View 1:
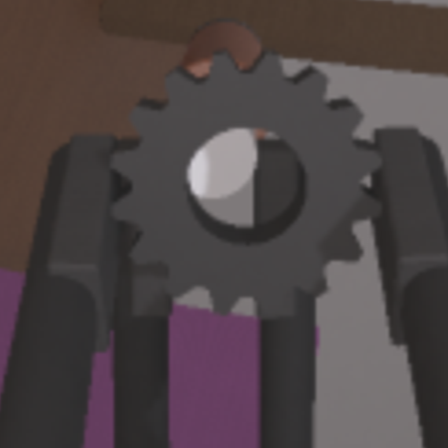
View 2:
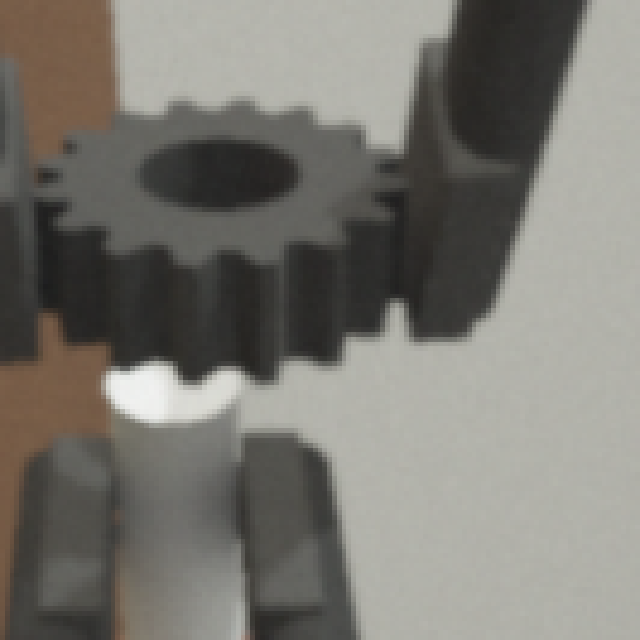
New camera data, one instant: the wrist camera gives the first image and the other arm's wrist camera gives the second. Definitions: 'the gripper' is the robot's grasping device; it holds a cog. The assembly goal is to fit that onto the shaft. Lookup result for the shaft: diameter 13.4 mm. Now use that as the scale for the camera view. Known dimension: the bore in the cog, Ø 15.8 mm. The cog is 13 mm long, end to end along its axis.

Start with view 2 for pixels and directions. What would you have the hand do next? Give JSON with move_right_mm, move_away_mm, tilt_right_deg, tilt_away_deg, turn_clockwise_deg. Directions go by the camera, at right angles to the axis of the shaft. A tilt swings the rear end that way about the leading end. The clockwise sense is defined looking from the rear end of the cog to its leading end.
{"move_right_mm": -4.9, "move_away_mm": 0.1, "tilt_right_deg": -1, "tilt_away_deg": -3, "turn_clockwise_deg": 0}
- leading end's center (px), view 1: (245, 172)
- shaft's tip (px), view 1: (212, 155)
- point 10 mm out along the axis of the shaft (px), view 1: (210, 168)
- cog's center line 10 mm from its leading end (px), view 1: (246, 183)
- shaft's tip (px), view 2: (173, 382)
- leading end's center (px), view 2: (219, 286)
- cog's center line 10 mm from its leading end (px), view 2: (219, 197)
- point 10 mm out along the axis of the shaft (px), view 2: (170, 302)
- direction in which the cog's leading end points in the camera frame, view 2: [0.02, 0.94, 0.34]
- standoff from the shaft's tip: 11.7 mm
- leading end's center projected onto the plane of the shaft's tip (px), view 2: (221, 381)
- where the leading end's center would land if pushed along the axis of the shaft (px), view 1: (244, 156)
